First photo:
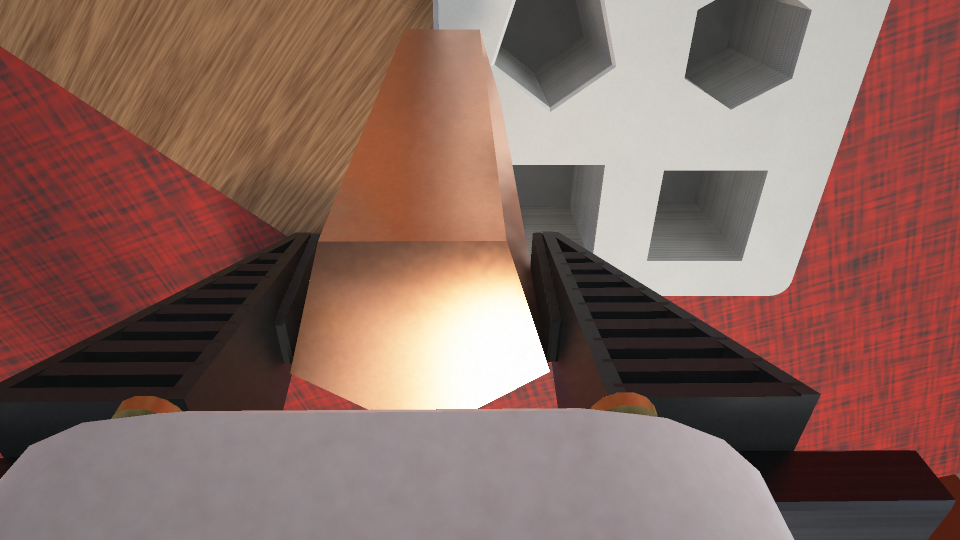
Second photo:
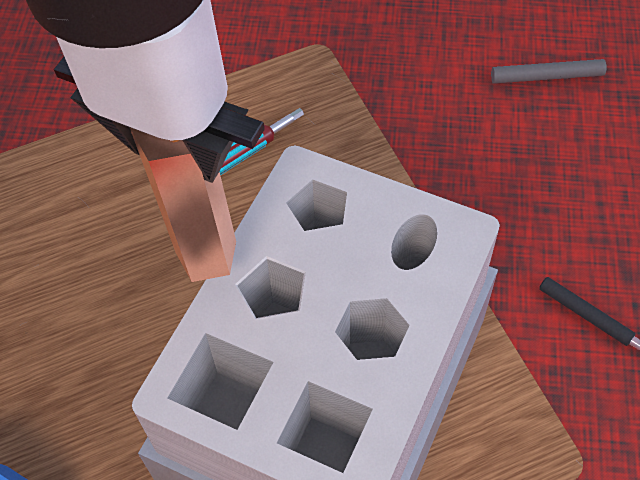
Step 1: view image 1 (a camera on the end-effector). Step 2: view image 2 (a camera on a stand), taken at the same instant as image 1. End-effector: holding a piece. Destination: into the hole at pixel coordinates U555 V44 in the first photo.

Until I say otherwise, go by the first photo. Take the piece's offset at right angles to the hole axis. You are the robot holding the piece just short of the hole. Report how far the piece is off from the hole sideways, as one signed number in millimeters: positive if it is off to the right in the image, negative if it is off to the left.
-34.1 mm
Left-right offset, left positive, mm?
34.1 mm
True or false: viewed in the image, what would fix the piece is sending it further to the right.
True
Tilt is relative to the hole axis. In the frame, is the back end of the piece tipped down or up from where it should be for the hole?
down
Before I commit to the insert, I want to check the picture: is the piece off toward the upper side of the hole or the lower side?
It's off toward the lower side in the picture.
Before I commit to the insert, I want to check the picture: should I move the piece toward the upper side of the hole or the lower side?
Move it toward the upper side in the picture.
